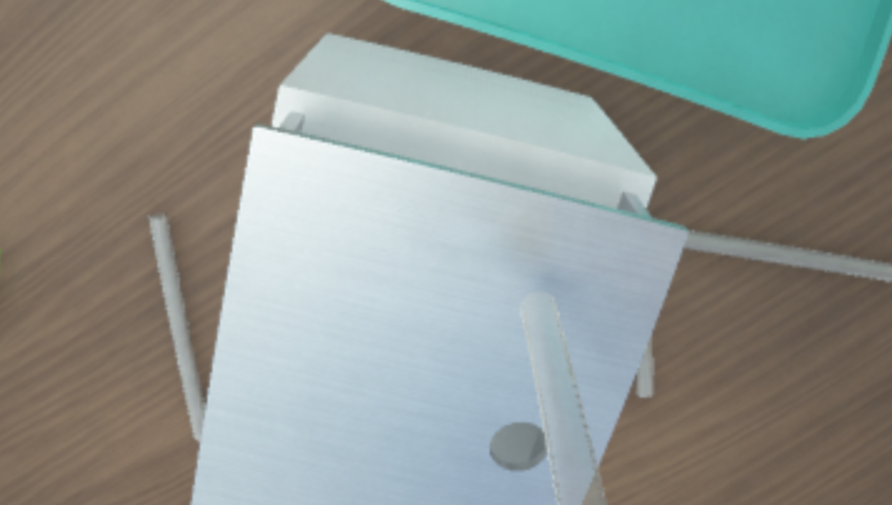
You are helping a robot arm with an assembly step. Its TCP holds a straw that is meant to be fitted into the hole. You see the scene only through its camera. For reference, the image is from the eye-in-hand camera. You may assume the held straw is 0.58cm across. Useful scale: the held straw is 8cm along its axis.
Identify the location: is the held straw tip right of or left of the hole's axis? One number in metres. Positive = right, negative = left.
0.0074
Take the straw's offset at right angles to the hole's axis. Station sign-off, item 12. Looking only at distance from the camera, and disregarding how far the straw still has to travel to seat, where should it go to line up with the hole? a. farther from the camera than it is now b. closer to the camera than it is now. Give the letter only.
a
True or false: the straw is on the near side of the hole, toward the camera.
True
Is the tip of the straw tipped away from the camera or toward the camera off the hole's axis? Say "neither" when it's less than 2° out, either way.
Toward
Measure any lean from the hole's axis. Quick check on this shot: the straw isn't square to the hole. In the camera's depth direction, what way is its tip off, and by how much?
Toward the camera, 7°
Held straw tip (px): (538, 307)
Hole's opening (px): (519, 447)
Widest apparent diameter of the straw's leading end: 36 px
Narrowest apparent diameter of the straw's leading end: 30 px
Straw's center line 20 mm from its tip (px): (555, 381)
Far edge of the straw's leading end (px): (540, 322)
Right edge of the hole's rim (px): (548, 441)
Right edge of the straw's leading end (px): (556, 303)
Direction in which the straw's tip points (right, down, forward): [0.05, -0.47, 0.88]
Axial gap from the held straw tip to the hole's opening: 0.0122 m
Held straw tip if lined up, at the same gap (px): (524, 485)
